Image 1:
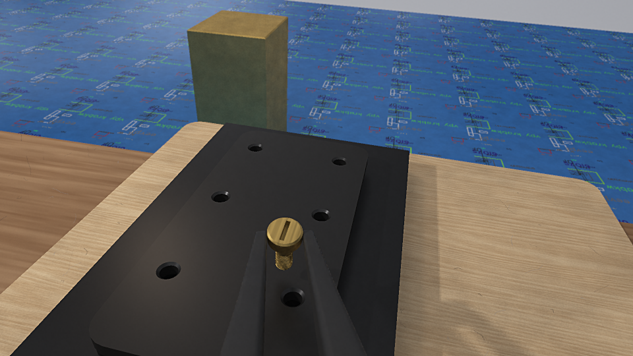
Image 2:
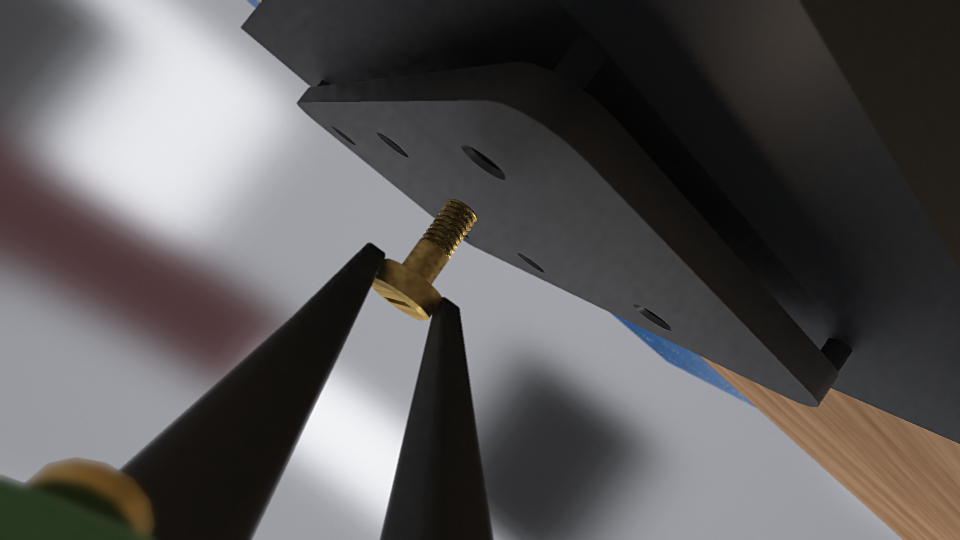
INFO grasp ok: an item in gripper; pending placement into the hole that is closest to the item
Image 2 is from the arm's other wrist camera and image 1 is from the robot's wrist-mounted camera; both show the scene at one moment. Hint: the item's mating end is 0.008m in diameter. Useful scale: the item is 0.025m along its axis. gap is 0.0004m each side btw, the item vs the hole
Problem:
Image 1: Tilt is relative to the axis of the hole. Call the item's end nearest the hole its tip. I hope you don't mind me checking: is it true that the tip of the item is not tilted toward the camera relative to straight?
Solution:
Yes
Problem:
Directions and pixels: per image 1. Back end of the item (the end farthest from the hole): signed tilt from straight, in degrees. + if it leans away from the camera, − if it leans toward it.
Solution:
-12°
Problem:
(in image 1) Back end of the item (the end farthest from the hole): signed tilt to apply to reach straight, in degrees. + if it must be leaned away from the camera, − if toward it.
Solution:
12°
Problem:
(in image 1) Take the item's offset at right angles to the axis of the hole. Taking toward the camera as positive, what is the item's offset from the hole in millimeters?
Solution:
-12.9 mm
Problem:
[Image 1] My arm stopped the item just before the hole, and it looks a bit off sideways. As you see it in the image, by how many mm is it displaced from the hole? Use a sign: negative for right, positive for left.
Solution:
+4.4 mm
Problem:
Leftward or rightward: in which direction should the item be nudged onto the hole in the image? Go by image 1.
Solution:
Rightward
